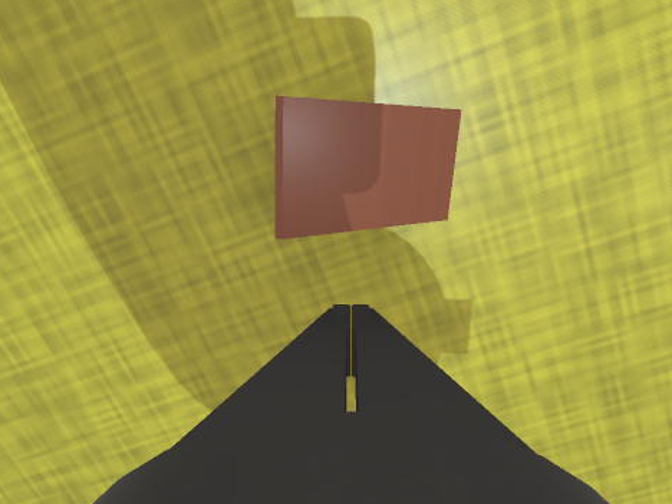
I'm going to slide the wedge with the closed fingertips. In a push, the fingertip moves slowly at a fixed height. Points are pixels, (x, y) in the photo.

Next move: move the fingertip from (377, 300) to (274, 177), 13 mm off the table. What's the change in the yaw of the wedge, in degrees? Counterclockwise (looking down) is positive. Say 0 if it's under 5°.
-38
